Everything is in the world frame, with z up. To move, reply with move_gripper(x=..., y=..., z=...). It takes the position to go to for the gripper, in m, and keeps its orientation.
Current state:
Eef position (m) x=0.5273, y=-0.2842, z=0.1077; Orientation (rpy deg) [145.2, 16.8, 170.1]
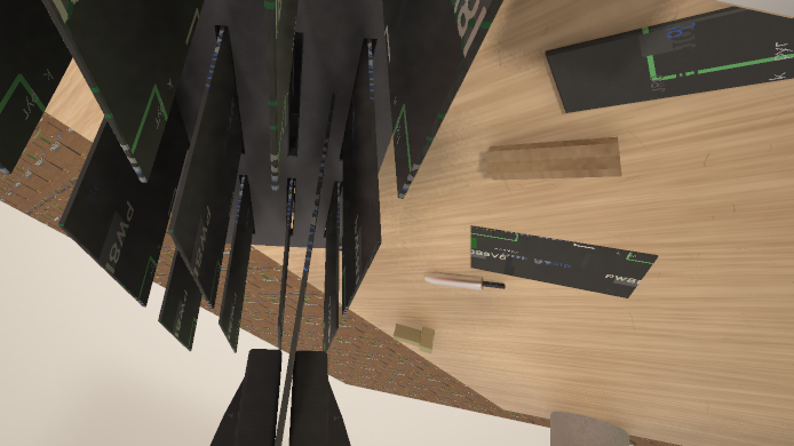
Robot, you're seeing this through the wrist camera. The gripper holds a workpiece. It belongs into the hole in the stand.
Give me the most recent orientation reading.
[145.2, 16.8, 170.1]
